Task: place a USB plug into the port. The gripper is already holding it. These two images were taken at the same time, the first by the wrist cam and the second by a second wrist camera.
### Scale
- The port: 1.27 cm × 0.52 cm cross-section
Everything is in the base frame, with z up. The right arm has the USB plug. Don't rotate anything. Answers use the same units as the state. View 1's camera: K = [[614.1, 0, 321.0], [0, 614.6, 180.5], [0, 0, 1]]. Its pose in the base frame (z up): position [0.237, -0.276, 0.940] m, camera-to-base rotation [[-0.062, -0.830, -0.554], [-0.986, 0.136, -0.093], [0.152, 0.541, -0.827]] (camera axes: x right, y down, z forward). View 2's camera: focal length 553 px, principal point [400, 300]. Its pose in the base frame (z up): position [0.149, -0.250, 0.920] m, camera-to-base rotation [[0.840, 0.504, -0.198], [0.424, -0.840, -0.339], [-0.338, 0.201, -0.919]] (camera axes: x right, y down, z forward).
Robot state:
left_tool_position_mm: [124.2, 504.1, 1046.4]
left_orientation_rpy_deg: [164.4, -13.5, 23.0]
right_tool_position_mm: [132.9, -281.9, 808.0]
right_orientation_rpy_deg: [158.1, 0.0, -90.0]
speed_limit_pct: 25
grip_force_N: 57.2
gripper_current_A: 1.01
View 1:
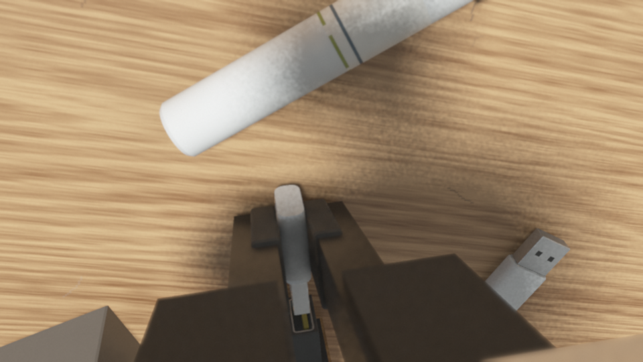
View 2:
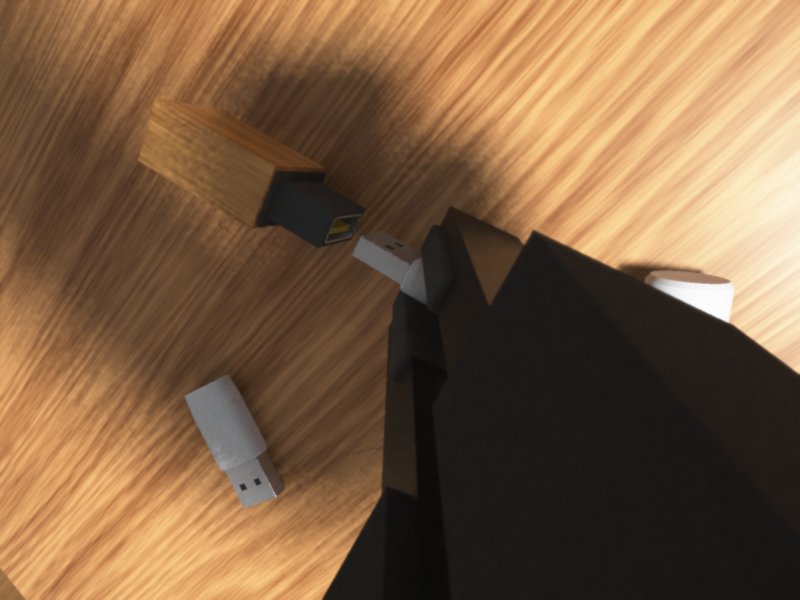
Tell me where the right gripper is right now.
[132.9, -281.9, 808.0]
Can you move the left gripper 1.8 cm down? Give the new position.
[124.2, 504.1, 1028.4]
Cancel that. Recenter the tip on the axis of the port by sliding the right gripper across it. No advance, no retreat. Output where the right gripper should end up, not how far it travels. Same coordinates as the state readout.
[132.9, -281.8, 807.8]
